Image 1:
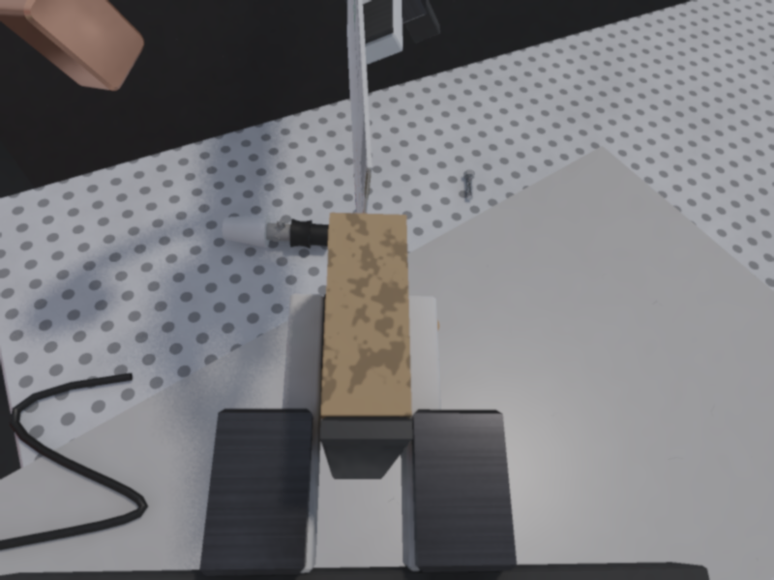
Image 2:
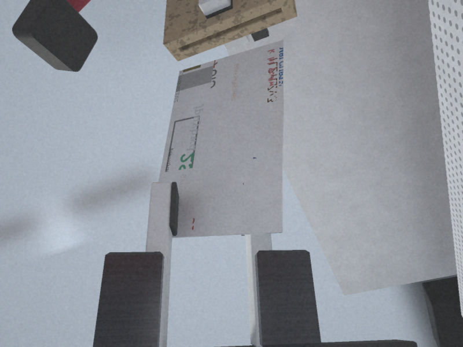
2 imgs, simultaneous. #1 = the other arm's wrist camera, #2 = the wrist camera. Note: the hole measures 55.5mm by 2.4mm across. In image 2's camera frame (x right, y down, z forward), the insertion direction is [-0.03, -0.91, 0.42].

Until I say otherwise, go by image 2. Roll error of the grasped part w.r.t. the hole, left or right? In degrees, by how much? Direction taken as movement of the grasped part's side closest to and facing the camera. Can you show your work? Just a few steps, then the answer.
Across its tip, its midline runs from x=182, y=70 to x=280, y=40
Matched to the hole, that would run from x=182, y=70 to x=280, y=41
So it's rolled about 1° left
Answer: Left, 1 degree
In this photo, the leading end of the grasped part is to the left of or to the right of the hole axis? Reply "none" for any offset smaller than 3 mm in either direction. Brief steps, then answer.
Tip at x=228, y=56, hole at x=227, y=31
Gap along the axis ≈ 16.5 mm
Pushed straight in, it lands at x=227, y=31
Its miss has a component of 0.2 px left
Scale that way ≈ 2.03 px/mm
Offset = 0.2 / 2.03 = 0.1 mm
Answer: none
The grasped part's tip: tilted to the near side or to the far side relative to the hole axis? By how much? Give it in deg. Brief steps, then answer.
If it were straight, the grasped part would be seen about 45° from end-on
It's seen about 45° from end-on
Its tail end leans 45 - 45 = 0°
Answer: 0 degrees
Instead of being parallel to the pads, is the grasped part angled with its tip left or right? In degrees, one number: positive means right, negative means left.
6
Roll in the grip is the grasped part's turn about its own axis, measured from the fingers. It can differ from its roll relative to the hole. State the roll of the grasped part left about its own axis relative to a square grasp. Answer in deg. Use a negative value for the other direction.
30
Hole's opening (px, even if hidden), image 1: x=363, y=288
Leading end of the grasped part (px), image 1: x=363, y=226
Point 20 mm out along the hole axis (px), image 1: x=363, y=214
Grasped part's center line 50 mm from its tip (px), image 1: x=355, y=61
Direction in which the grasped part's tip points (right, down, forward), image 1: [0.06, 0.95, -0.32]
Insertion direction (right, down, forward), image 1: [0.01, 0.92, -0.40]
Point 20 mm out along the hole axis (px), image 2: x=228, y=62
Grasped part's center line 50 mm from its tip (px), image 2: x=218, y=148
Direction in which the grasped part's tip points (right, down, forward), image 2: [0.07, -0.90, 0.43]
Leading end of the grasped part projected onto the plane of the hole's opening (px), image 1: x=363, y=288
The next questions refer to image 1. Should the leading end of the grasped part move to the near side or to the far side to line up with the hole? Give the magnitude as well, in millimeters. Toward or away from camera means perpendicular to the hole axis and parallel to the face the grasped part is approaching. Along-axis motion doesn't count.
Far side, 0.1 mm
